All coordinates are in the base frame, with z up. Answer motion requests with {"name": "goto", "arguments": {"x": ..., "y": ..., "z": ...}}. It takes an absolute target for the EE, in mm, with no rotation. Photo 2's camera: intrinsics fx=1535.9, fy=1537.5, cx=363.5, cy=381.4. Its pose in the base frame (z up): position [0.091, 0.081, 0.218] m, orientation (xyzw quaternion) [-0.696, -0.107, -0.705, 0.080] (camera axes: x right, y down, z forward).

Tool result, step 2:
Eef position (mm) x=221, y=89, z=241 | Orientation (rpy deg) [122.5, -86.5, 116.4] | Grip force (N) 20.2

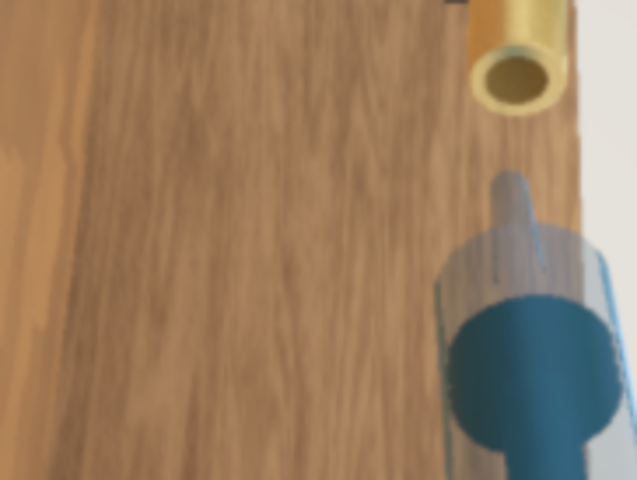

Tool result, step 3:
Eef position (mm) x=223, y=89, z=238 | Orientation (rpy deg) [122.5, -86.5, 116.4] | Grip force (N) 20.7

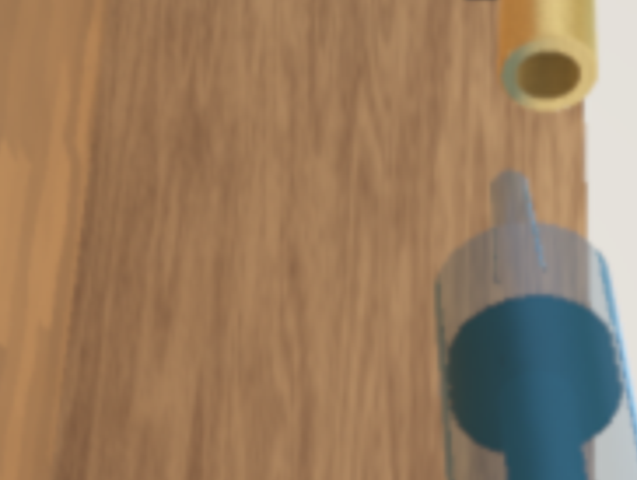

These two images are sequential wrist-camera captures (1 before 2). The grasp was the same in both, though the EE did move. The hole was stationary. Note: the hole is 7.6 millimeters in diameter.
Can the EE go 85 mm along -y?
{"name": "goto", "arguments": {"x": 223, "y": 4, "z": 238}}
